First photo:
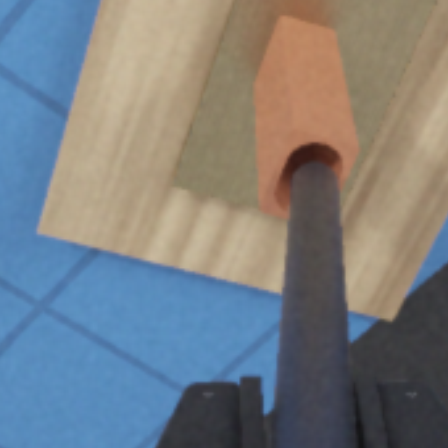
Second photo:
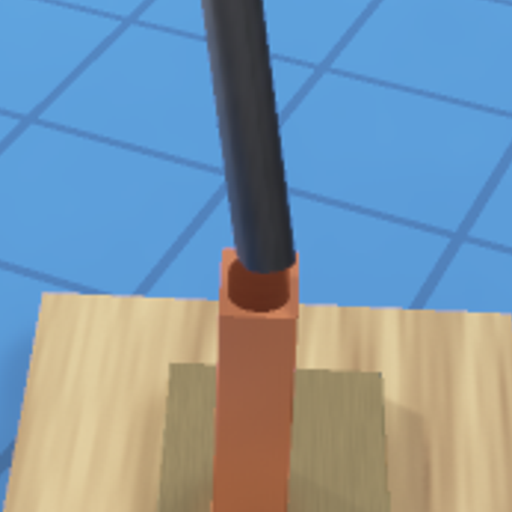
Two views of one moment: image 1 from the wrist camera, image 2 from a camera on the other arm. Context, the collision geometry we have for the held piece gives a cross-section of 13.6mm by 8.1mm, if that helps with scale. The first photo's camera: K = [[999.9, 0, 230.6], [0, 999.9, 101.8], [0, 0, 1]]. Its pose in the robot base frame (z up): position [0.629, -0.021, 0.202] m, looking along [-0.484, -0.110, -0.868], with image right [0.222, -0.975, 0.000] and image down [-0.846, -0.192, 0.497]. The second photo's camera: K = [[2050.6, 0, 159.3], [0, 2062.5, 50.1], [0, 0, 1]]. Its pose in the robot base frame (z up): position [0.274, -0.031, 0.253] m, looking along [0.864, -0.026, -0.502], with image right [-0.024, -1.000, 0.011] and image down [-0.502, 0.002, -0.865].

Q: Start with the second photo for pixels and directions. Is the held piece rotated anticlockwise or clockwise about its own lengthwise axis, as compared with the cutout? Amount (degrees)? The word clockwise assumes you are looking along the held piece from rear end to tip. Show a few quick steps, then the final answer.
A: Across its tip, its midline runs from (241, 262) to (290, 251)
Matched to the cutout, that would run from (240, 259) to (291, 254)
So it's rolled about 18° anticlockwise
Final answer: anticlockwise, 18°
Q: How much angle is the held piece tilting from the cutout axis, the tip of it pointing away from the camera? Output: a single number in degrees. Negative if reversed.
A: -14
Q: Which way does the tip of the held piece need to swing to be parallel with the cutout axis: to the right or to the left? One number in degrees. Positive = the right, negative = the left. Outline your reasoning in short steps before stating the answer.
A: Tip at (265, 257)
30 mm back along its center line: (241, 74)
If it were straight, that would be at (273, 93)
The difference has a component of 32.9 px to the left
At about 6.6 px/mm, that's 32.9 / 6.6 = 5.0 mm
Its rear end leans asin(5.0 / 30) = 10° that way, so its tip points to the right
Final answer: -10
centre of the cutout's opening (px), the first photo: (308, 179)
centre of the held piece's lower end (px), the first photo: (314, 200)
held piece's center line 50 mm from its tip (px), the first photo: (313, 337)
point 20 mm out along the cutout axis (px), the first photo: (317, 252)
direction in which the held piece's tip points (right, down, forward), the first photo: [0.08, -0.23, 0.97]
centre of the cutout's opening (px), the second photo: (259, 282)
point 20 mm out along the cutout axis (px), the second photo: (263, 176)
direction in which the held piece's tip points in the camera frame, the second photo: [0.14, 0.95, 0.26]
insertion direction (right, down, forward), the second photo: [-0.01, 0.86, 0.50]
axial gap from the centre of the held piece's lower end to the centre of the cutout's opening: 5.2 mm
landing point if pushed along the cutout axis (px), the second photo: (264, 284)
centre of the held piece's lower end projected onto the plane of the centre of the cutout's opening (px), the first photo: (312, 183)
